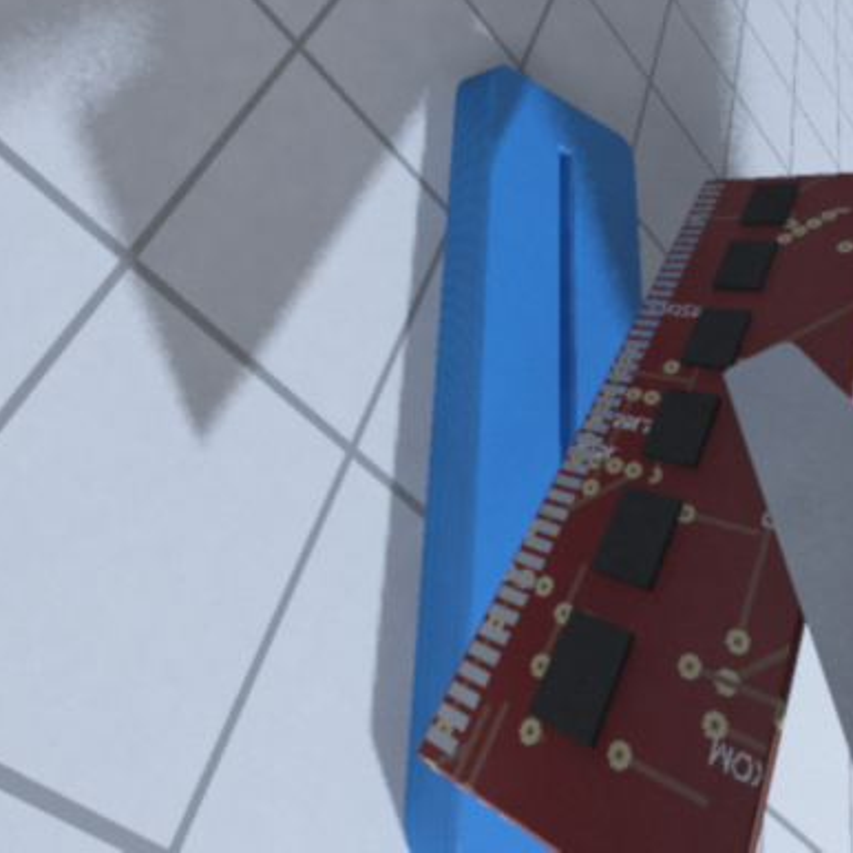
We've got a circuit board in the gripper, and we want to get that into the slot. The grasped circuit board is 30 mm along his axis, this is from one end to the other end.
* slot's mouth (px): (568, 415)
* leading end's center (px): (605, 385)
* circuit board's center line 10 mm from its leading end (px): (673, 395)
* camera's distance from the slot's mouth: 13.6 cm
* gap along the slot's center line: 17.4 mm
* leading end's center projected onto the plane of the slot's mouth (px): (505, 387)

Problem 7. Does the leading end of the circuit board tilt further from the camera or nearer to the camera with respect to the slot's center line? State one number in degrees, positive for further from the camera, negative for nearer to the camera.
0

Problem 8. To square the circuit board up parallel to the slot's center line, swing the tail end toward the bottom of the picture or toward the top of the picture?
up

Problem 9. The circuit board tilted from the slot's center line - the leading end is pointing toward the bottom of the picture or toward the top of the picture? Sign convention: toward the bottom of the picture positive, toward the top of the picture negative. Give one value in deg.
-8

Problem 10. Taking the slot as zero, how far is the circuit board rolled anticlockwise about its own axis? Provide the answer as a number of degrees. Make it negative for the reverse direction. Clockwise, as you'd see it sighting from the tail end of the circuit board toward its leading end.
-36

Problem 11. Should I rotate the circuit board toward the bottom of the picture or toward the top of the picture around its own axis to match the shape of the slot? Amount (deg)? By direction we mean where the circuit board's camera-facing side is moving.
36° down

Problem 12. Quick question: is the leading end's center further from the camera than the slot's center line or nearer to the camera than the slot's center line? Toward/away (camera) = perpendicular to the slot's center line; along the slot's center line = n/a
nearer

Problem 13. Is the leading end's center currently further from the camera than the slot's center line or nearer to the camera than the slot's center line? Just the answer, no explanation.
nearer
